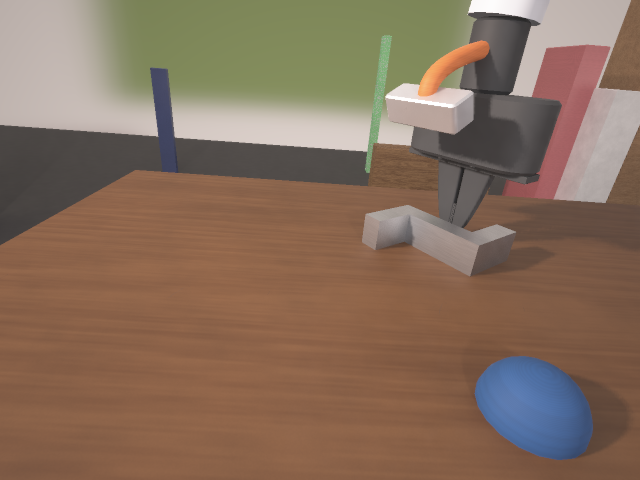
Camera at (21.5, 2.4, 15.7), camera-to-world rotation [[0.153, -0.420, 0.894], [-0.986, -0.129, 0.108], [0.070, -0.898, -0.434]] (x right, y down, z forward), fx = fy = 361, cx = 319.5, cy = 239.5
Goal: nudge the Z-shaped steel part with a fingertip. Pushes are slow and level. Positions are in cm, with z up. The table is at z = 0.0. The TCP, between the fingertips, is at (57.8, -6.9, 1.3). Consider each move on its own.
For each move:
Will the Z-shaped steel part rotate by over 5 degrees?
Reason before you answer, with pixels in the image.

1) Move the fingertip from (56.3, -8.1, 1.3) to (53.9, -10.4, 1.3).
Center of mass: (436, 237)
Path: (465, 236) to (496, 250)
Looking along the push, its line passes 3.4 cm left of the center of mass.
Pushing on the left turns it clockwise.
Answer: Yes

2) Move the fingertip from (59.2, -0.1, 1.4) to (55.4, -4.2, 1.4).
Center of mass: (436, 237)
Path: (385, 215) to (427, 234)
The line of the push goes through the center of mass.
That leaves almost no lever to turn it.
Answer: No
